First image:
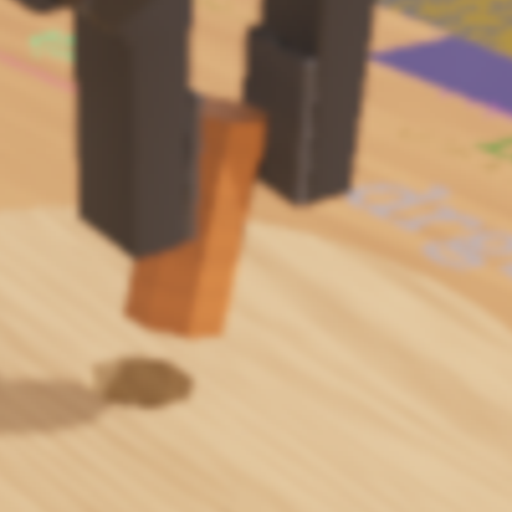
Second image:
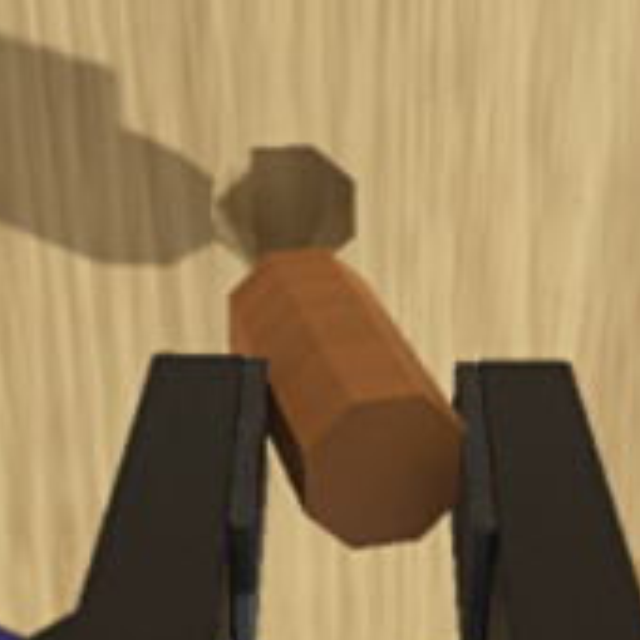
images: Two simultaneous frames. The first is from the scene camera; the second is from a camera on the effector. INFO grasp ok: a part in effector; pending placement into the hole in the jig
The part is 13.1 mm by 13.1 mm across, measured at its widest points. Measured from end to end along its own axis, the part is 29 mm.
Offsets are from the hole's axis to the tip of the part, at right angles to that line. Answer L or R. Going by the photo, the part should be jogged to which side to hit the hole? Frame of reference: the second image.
L
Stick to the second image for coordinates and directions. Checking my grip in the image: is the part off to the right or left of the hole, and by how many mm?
Right, 0.7 mm
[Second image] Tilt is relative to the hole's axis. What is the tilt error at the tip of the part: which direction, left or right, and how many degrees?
Left, 12°
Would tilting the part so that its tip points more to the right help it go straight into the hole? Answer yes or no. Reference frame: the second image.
yes
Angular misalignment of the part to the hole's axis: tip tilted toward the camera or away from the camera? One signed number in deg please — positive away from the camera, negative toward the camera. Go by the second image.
5
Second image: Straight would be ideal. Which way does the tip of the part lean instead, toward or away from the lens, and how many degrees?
Away from the lens, 5°
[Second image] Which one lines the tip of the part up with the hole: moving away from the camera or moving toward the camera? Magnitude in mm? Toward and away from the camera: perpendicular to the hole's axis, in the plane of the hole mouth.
Toward, 5.0 mm
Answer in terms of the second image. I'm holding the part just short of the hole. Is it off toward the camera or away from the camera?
It's off away from the camera.
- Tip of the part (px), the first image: (174, 321)
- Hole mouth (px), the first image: (140, 382)
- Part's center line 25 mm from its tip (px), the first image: (210, 137)
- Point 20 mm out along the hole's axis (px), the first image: (151, 247)
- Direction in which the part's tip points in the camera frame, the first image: [-0.21, 0.94, 0.26]
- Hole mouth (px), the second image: (284, 211)
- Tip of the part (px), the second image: (297, 315)
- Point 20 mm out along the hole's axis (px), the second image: (290, 318)
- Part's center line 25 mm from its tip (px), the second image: (372, 447)
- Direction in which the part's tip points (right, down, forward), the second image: [-0.23, -0.40, 0.89]
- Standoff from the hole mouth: 11.2 mm
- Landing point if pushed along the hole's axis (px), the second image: (294, 256)
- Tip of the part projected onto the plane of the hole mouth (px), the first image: (167, 396)
